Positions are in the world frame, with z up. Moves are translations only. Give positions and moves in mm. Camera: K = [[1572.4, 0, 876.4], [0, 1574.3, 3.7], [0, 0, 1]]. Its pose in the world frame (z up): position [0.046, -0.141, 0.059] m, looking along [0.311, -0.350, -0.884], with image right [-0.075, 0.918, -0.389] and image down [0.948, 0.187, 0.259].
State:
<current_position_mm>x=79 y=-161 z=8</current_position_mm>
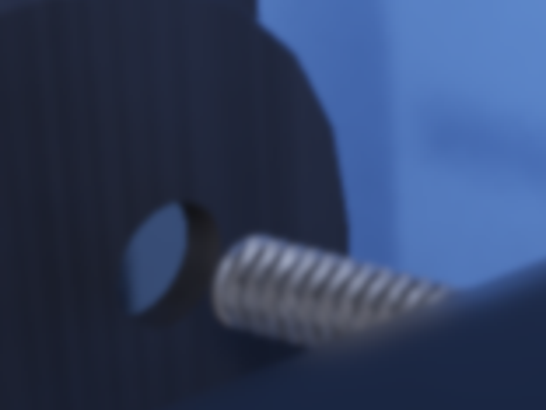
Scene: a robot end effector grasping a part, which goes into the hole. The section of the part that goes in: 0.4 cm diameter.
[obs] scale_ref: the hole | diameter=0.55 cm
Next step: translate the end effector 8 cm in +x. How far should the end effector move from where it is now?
x=80 y=0 z=0
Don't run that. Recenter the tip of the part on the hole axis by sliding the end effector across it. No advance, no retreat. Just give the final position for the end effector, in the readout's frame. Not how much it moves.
x=78 y=-161 z=9
